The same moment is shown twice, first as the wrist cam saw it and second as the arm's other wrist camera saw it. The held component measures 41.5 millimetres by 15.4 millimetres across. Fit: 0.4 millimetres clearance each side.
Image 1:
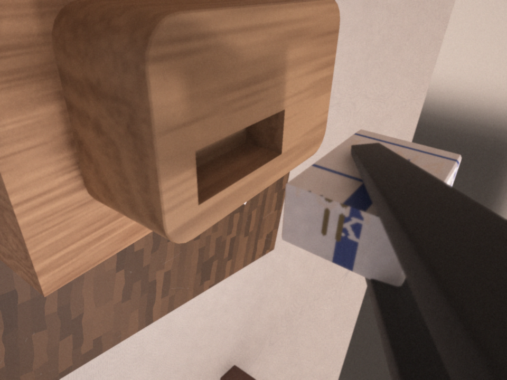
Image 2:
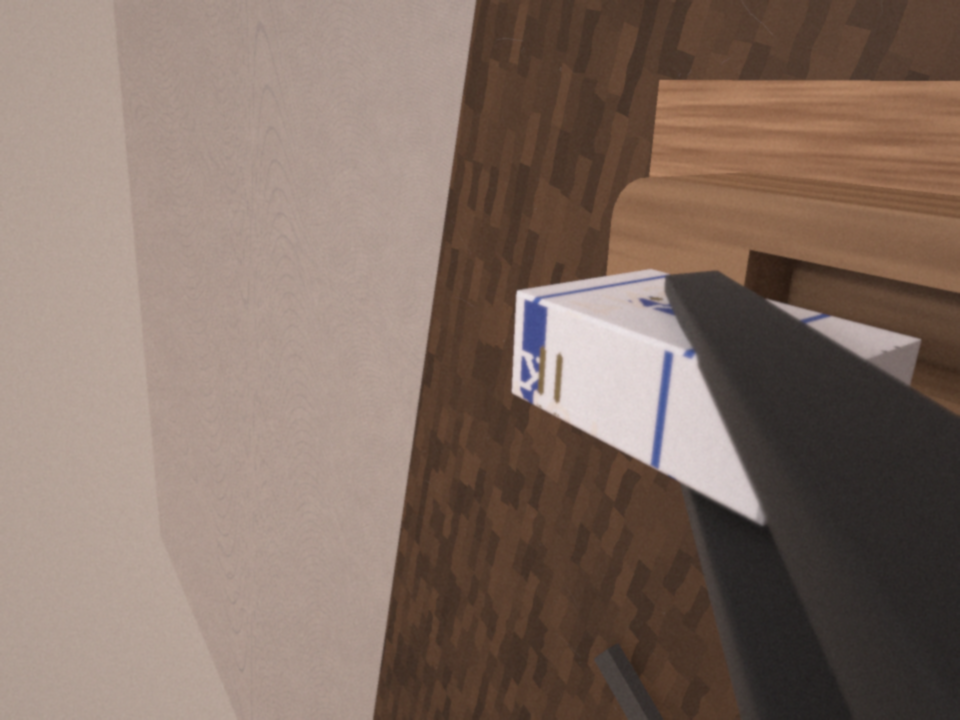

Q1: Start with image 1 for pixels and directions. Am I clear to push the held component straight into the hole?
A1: Yes. It's lined up and straight, so slide it straight in.
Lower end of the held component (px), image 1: (323, 177)
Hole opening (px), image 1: (245, 152)
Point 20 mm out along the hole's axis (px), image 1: (303, 172)
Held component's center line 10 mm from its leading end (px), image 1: (359, 189)
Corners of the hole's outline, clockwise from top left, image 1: (195, 151), (285, 109), (281, 154), (198, 205)
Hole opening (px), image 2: (854, 322)
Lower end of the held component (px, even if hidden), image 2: (758, 350)
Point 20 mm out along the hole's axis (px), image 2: (784, 342)
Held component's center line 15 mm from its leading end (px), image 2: (691, 370)
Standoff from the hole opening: 26.0 mm
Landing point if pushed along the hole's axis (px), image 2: (852, 323)
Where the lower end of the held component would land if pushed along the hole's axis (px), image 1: (246, 151)
